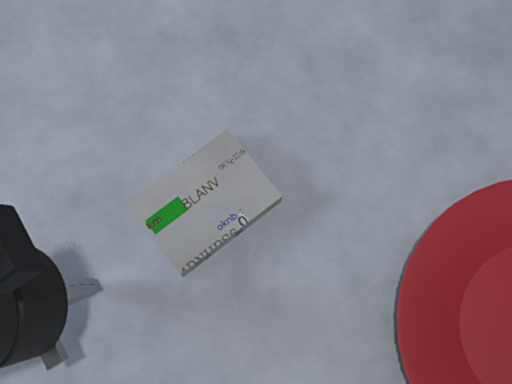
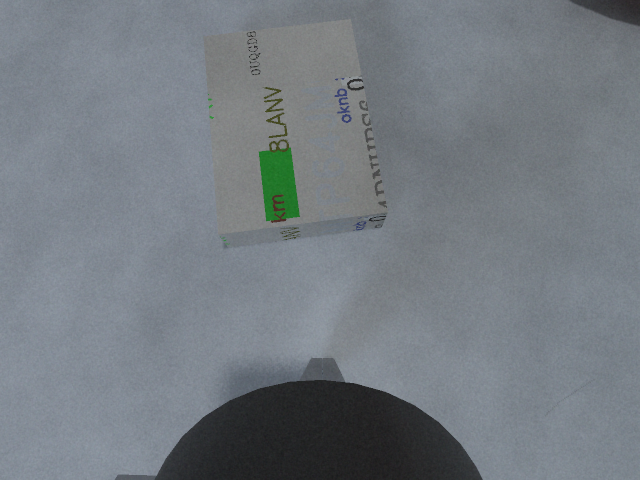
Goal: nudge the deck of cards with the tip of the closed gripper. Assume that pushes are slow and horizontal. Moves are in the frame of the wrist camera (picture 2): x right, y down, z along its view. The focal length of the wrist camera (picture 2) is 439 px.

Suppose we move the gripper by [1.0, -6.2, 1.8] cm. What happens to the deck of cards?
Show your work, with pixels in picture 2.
The push goes from [322, 367] to [347, 201].
In picture 2, it goes mostly up.
The center of mass is at [291, 130]. Projected to the push's height, it's at [291, 135].
The push's line passes right of the center of mass.
Pushing up, right of the center of mass, turns it counterclockwise.
Answer: It slides, and turns counterclockwise by about 10° (seen from above).

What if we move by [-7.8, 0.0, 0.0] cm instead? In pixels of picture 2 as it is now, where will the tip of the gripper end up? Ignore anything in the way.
[107, 367]

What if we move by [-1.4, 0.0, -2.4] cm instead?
[278, 389]
